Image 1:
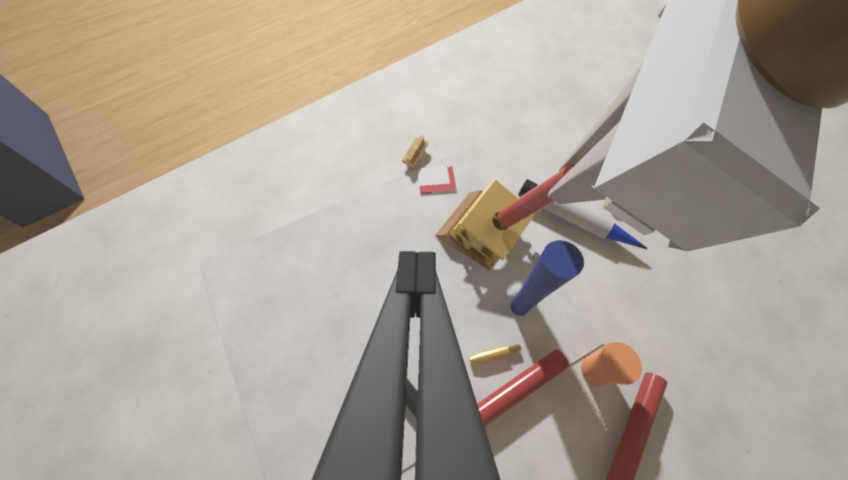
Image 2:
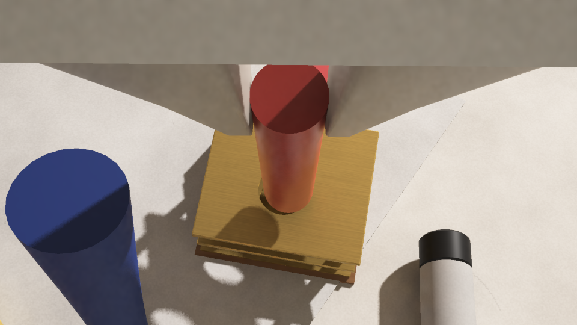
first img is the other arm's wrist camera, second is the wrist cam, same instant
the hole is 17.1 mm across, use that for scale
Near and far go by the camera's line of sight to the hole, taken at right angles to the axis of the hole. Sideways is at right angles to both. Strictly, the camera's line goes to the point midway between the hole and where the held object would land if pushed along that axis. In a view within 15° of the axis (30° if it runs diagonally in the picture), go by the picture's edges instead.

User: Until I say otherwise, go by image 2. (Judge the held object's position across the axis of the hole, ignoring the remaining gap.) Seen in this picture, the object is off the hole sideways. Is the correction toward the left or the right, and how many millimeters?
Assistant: Toward the left, 1 mm

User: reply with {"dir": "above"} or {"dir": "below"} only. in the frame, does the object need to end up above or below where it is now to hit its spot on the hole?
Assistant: {"dir": "above"}

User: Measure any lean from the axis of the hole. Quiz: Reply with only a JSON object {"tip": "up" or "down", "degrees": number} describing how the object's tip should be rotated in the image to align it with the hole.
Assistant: {"tip": "down", "degrees": 2}
